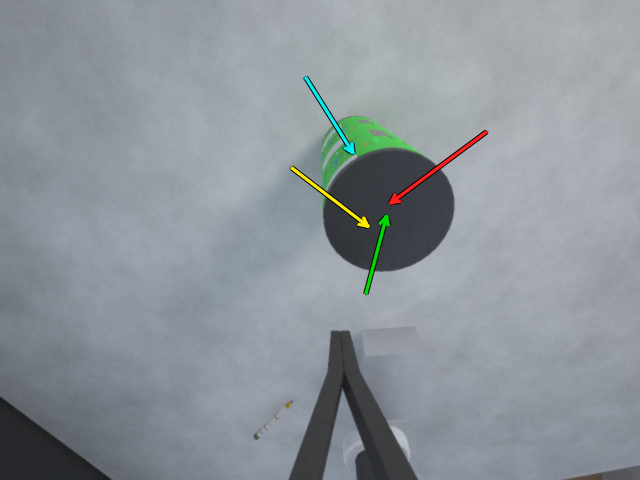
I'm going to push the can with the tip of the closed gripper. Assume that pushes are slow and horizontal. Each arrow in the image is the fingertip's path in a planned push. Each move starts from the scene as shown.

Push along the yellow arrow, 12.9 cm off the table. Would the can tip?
Yes.

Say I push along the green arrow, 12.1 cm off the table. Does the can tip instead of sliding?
Yes.
